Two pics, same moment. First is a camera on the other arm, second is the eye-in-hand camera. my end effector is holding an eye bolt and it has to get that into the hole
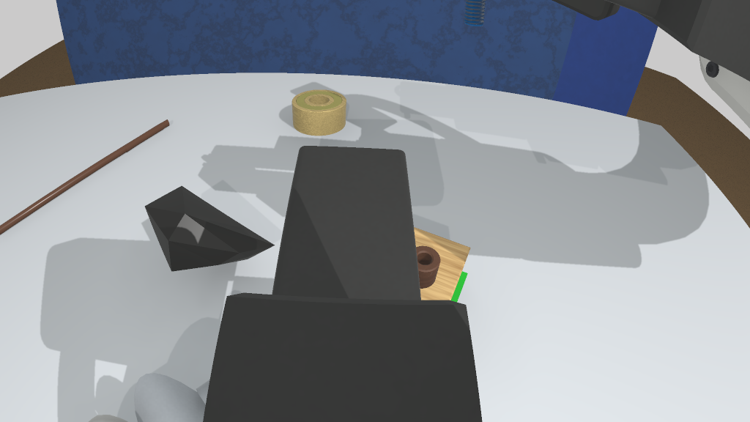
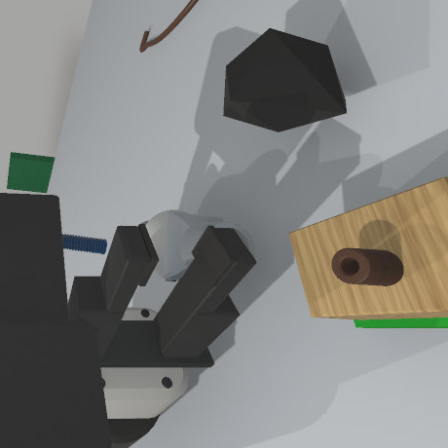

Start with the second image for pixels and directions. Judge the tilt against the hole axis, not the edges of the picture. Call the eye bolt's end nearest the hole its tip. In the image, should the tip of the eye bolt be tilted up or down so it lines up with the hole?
up
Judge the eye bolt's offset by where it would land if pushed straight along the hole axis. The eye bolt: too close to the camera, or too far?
Too close
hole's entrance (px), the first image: [424, 257]
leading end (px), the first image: [473, 23]
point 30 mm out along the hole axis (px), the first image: [441, 181]
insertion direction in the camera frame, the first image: [-0.02, 0.68, 0.73]
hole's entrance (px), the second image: [348, 265]
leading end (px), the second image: [104, 246]
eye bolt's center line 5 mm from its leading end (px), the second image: [85, 244]
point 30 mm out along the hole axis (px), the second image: [239, 259]
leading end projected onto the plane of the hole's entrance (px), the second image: [365, 262]
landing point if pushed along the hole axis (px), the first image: [429, 247]
